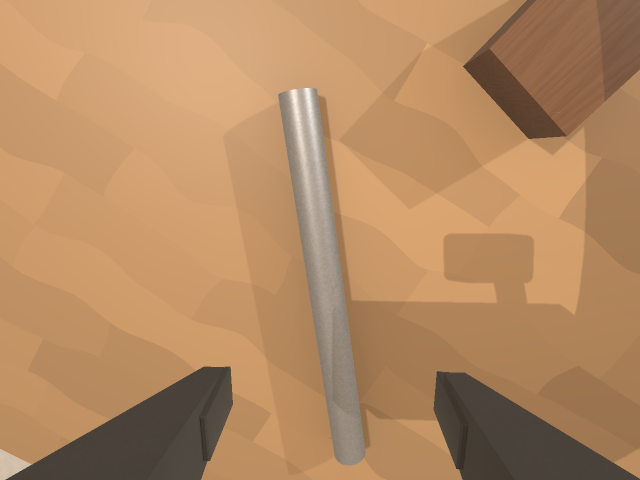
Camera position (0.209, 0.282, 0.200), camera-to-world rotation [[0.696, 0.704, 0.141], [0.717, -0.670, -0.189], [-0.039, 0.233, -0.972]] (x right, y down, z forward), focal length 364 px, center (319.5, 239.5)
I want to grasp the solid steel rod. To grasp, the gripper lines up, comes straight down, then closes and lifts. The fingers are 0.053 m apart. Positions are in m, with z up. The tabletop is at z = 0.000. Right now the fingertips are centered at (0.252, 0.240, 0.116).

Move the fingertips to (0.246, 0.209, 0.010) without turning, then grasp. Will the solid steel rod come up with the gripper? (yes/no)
no
